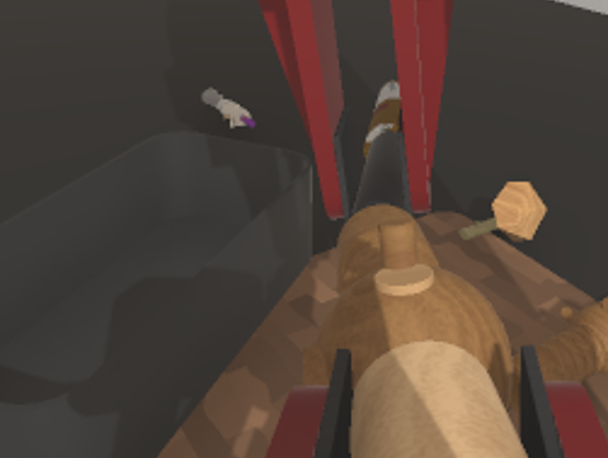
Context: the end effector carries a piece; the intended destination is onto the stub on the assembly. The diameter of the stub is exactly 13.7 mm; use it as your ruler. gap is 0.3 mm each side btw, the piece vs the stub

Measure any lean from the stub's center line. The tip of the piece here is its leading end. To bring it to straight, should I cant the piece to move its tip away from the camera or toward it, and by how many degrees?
Tip toward the camera, 9.0°
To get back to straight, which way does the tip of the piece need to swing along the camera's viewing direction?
Toward the camera
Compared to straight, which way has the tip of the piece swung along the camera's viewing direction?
Away from the camera
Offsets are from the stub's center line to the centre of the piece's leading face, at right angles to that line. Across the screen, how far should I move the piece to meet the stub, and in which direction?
1.5 mm to the left
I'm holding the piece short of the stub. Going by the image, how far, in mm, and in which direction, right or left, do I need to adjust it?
1.5 mm, left
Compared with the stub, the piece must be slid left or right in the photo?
Left
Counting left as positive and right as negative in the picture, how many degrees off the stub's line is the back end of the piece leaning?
-7.3°
